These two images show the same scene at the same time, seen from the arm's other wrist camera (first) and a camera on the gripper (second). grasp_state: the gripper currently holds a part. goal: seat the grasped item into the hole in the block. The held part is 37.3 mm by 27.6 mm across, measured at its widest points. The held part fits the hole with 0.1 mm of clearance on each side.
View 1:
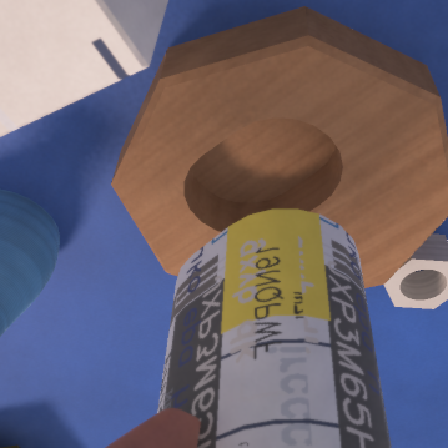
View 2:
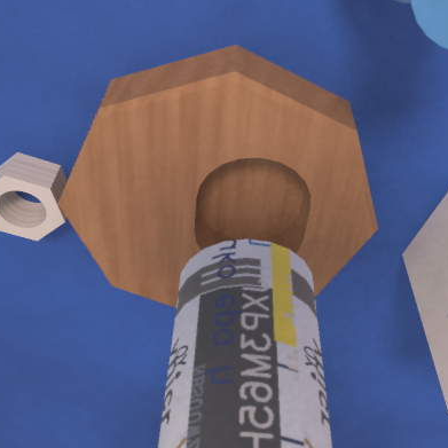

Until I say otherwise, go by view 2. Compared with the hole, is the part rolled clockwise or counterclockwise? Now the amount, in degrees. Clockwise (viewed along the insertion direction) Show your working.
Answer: Across its leading end, its midline runs from [186, 298] to [305, 299]
Matched to the hole, that would run from [186, 295] to [305, 303]
So it's rolled about 5° counterclockwise
Answer: 5° counterclockwise

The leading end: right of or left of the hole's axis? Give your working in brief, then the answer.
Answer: Leading end at [246, 299], hole at [251, 219]
Gap along the axis ≈ 25.7 mm
Pushed straight in, it lands at [247, 218]
Its miss has a component of 4.5 px left
Scale that way ≈ 4.03 px/mm
Offset = 4.5 / 4.03 = 1.1 mm
Answer: Left
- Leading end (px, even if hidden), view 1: [265, 271]
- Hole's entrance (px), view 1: [262, 181]
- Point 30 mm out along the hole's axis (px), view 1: [262, 286]
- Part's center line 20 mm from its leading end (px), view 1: [266, 363]
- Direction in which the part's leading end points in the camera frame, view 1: [0.00, -0.61, 0.79]
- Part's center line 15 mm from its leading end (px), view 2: [245, 360]
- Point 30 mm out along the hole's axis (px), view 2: [251, 315]
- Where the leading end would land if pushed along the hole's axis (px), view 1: [265, 184]
